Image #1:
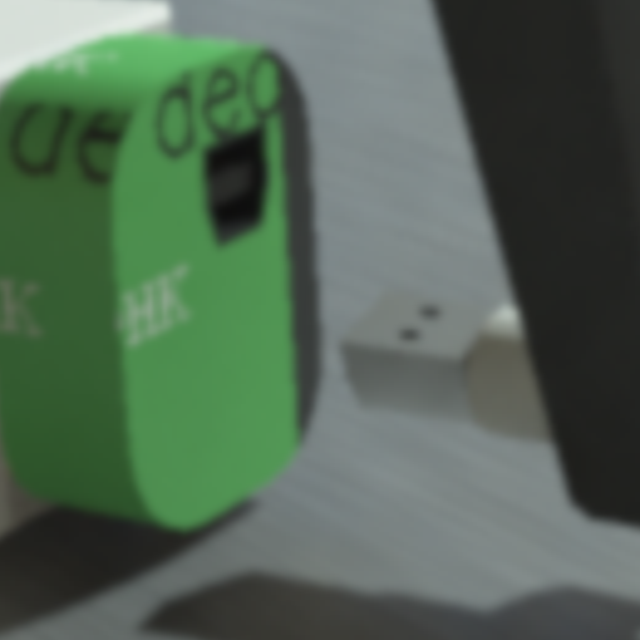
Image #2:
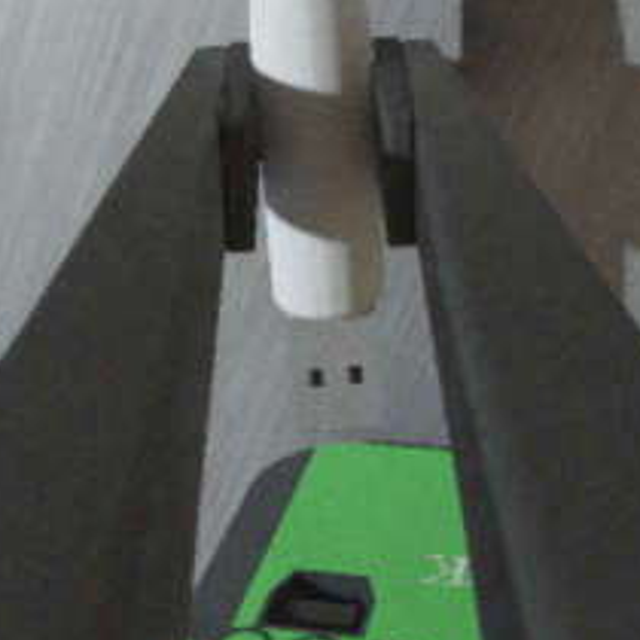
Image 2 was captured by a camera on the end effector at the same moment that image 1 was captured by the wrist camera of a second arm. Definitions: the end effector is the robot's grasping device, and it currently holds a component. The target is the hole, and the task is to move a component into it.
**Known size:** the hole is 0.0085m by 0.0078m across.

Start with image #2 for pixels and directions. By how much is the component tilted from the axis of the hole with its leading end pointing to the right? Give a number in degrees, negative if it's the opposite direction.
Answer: 1
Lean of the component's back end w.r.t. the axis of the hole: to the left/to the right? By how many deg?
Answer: Left, 1°
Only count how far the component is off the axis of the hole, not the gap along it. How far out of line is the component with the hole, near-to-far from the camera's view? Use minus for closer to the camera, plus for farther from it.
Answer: +13.1 mm
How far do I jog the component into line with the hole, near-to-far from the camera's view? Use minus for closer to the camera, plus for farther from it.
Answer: -13.1 mm
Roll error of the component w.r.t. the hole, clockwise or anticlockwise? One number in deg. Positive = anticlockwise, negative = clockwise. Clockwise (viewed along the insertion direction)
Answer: 14
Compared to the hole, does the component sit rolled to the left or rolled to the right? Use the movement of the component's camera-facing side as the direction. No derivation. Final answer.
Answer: Right
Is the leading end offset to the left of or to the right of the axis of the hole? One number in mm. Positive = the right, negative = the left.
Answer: 2.7
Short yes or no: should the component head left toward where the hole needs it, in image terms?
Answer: Yes
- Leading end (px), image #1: (367, 352)
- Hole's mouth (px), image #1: (237, 185)
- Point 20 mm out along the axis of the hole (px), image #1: (444, 212)
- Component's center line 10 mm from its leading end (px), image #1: (472, 367)
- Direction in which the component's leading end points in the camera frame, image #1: [-0.86, -0.16, 0.49]
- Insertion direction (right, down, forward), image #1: [-0.85, -0.17, 0.51]
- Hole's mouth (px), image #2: (319, 602)
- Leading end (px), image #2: (339, 412)
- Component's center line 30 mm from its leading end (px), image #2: (315, 105)
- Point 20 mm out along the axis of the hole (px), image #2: (308, 401)
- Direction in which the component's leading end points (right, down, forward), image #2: [0.07, 0.93, 0.37]
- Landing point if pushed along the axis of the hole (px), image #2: (344, 518)
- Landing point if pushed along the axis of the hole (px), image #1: (252, 334)
